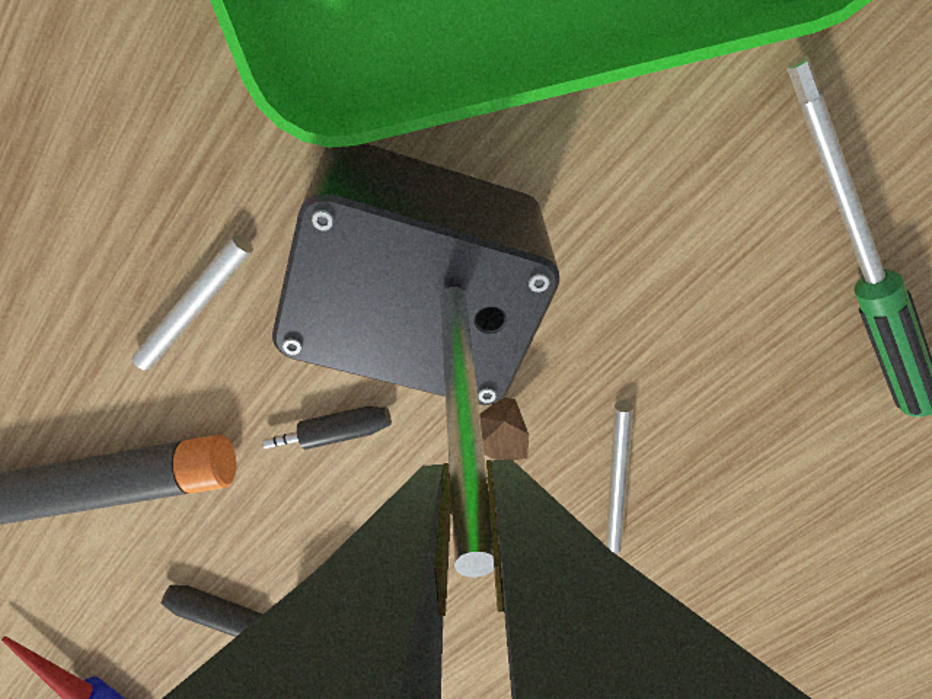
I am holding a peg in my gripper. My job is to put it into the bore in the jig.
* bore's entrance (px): [490, 320]
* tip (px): [453, 298]
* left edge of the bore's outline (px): [476, 321]
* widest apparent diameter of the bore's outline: 28 px
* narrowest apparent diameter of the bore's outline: 24 px
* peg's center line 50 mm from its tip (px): [466, 455]
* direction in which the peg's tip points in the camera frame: [-0.05, -0.60, 0.80]
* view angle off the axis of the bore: 33 degrees
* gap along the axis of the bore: 2 mm
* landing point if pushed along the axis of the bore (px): [453, 292]
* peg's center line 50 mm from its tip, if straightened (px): [457, 448]
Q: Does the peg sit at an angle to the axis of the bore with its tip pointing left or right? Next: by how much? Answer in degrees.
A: left, 2 degrees
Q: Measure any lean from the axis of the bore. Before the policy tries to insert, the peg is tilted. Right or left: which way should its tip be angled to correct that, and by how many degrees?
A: Right, 2 degrees
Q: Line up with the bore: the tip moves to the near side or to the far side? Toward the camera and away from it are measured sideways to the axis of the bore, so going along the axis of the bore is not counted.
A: far side
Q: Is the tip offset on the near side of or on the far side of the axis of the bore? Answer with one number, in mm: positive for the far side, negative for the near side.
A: -8
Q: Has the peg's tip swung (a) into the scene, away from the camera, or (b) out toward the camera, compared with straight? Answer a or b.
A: b
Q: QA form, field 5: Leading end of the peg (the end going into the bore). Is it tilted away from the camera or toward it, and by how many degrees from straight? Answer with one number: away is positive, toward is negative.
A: -2°
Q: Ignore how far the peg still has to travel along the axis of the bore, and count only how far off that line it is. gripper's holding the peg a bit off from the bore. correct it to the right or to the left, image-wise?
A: to the right
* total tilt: 3 degrees
